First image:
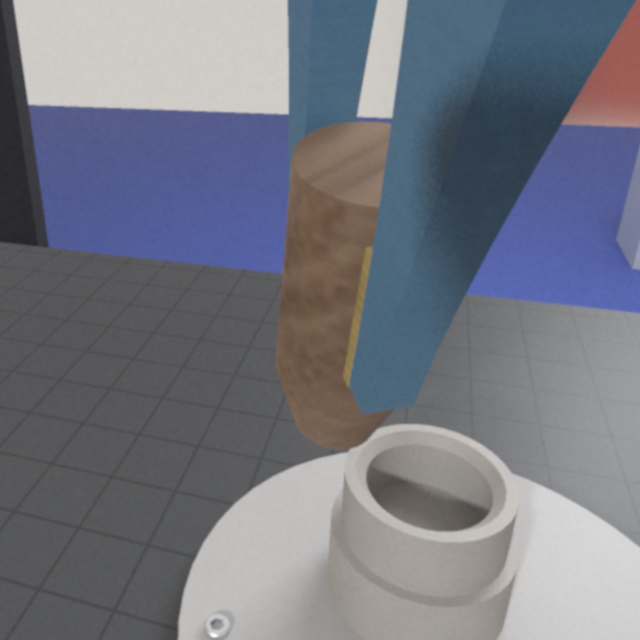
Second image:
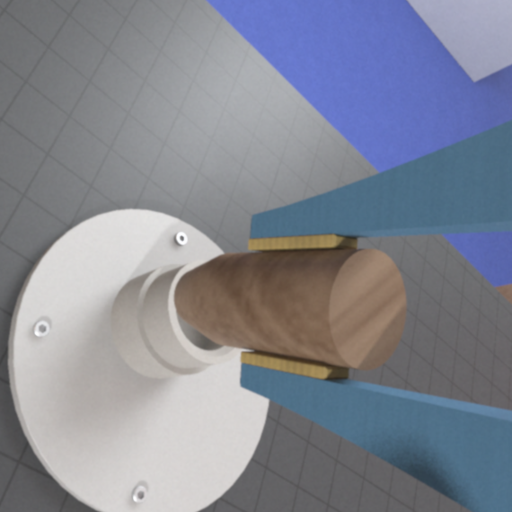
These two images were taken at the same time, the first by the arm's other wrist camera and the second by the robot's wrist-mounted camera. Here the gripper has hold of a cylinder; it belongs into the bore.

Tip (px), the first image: (334, 416)
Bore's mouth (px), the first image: (429, 476)
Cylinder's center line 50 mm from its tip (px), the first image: (377, 162)
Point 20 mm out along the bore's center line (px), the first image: (441, 389)
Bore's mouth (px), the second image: (211, 311)
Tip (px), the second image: (196, 296)
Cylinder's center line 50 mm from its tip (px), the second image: (368, 309)
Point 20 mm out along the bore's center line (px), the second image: (259, 298)
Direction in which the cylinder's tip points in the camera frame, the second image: [-0.53, -0.02, 0.85]
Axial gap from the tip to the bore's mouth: 18 mm
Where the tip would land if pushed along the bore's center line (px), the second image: (156, 308)
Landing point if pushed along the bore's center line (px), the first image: (329, 492)
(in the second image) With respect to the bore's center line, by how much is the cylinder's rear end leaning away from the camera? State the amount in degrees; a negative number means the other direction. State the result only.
-4.6
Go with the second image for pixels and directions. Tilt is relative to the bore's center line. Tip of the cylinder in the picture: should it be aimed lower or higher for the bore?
lower
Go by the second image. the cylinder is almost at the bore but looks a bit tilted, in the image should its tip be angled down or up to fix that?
its tip should be angled down.
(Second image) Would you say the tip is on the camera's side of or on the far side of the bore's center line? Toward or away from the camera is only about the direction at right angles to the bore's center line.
Camera's side
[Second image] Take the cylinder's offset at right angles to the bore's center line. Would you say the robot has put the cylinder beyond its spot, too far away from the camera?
No
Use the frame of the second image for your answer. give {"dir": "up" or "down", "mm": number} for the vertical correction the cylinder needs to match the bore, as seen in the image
{"dir": "down", "mm": 5}
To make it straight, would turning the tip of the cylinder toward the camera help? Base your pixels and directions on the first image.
Yes
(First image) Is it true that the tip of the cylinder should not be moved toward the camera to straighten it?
No
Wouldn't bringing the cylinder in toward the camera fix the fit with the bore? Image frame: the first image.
No
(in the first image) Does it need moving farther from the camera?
Yes.
